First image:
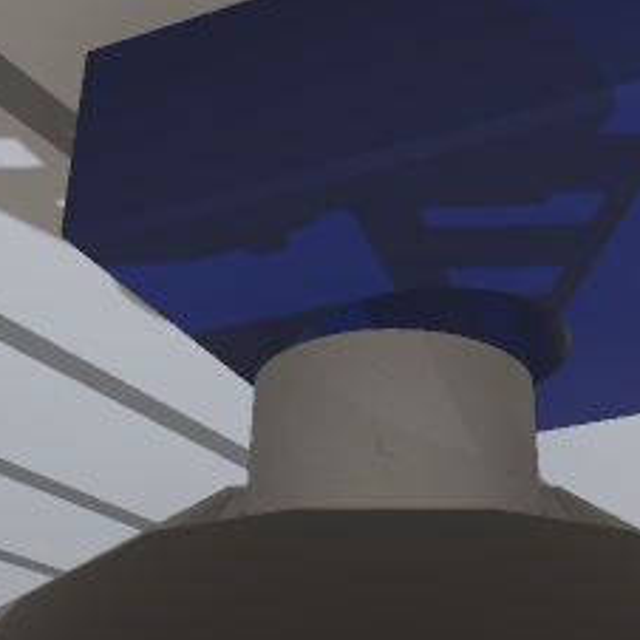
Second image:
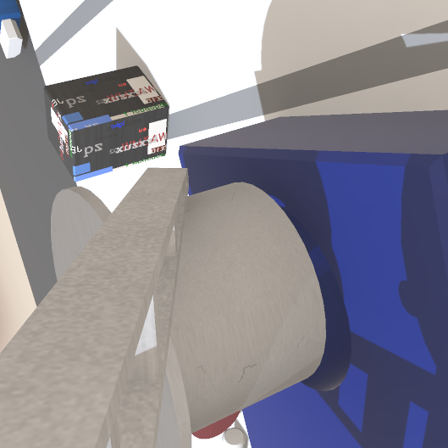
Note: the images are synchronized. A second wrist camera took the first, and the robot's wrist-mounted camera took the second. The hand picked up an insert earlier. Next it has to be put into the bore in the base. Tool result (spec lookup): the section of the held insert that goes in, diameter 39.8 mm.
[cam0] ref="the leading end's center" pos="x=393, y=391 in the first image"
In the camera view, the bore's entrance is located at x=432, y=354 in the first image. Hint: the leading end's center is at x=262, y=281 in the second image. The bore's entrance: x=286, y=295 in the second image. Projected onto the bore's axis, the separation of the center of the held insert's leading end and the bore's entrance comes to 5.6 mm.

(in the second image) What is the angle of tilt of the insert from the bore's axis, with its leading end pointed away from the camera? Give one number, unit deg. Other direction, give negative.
1

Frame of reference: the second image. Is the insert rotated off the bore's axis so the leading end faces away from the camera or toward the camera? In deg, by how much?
away, 1 degree

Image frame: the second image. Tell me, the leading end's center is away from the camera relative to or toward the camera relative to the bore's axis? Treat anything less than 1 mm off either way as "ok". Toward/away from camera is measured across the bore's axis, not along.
toward

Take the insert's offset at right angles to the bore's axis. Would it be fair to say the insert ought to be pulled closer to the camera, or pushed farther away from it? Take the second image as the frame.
pushed

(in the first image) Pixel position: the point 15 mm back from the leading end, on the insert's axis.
x=393, y=493

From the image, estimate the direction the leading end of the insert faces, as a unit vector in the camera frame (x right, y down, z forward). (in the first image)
[0.00, -0.84, 0.54]

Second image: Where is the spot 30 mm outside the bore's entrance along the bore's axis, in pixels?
x=151, y=354

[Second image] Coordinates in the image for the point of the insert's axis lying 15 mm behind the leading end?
x=194, y=307

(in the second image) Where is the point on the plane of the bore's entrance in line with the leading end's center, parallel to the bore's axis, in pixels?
x=286, y=271

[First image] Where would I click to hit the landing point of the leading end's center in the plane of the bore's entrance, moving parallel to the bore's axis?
x=392, y=356

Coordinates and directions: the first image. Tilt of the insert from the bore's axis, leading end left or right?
right

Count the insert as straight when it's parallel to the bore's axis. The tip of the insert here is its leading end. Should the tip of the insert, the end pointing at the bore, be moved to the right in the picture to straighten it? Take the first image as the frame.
No

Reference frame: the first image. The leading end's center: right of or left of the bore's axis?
left

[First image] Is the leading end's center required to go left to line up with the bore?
no
